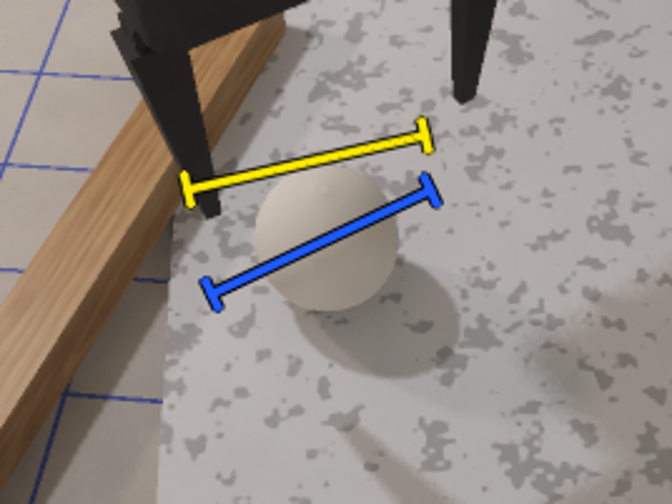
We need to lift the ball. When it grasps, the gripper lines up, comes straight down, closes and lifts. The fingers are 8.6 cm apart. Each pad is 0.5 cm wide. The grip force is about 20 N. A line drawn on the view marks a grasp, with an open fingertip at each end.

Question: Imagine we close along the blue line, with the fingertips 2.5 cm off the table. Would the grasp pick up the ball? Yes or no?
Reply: Yes
